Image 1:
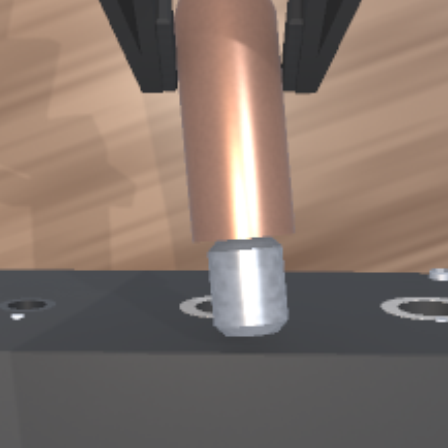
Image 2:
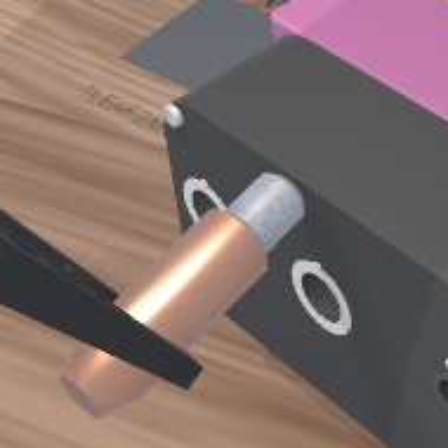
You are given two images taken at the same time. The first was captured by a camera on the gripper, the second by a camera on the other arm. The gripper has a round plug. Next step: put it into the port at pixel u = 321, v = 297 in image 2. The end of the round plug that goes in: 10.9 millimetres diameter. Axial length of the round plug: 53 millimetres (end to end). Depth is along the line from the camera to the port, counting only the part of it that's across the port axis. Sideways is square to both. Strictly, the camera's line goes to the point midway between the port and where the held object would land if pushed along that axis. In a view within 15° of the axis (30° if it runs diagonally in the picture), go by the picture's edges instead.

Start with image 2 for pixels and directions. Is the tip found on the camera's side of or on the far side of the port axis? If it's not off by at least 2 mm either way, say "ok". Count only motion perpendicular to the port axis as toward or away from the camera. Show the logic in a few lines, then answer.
Image 2: tip at (287, 190), port at (321, 297)
Image 1: tip at (252, 333), port at (228, 306)
Let g be the gap along the axis, d the offset away from image 2's camera, and s the offset downward in image 2
s ≈ -20.3 mm
In image 2 it looks -6.5 mm out along the axis: 0.9 g + 0.43 d + 0.02 s = -6.5
In image 1 it looks 3.5 mm across the axis (right is positive): 0.62 d - 0.78 s = 3.5
Solving: g = 2.7 mm, d = -19.9 mm
=> camera's side

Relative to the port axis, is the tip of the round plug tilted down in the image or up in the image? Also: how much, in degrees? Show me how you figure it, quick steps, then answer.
Tip at (287, 190)
50 mm back along its center line: (93, 383)
If it were straight, that would be at (65, 340)
The difference has a component of 51.3 px down in the image
At about 6.01 px/mm, that's 51.3 / 6.01 = 8.5 mm
Its back end leans asin(8.5 / 50) = 10° that way, so its tip points up in the image
=> up, 10°

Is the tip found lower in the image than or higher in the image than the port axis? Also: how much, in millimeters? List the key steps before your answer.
Tip at (287, 190), port at (321, 297)
Gap along the axis ≈ 2.9 mm
Pushed straight in, it lands at (299, 182)
Its miss has a component of 106.5 px up in the image
Scale that way ≈ 5.25 px/mm
Offset = 106.5 / 5.25 = 20.3 mm
=> higher, 20.3 mm
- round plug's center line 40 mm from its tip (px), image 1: (228, 58)
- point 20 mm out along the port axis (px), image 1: (229, 191)
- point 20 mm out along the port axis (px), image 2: (244, 354)
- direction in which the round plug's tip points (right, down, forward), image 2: [0.64, -0.58, 0.51]
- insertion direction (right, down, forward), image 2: [0.72, -0.43, 0.54]
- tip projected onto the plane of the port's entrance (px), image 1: (251, 352)

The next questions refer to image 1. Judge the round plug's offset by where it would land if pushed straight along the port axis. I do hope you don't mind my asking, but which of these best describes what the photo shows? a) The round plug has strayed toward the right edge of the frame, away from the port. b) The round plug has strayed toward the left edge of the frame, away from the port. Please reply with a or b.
a

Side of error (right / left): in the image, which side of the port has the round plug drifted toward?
Right

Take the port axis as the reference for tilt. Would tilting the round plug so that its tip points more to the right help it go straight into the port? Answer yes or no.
no

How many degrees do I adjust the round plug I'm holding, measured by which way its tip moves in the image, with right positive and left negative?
-6°
